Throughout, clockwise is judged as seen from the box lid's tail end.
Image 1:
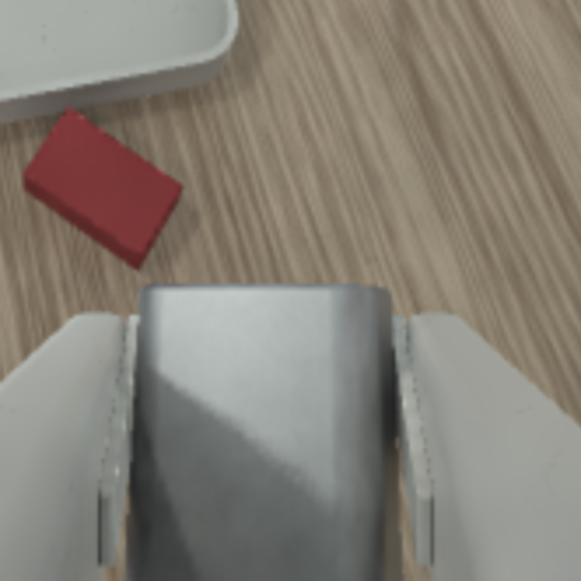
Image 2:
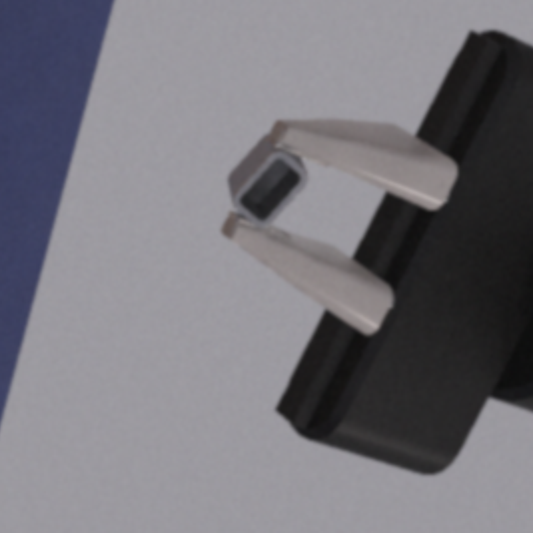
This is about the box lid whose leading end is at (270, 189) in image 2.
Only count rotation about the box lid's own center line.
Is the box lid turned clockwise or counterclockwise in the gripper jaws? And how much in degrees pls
Counterclockwise, 15°
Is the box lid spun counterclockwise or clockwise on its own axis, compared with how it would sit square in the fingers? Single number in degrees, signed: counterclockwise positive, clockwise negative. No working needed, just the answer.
15
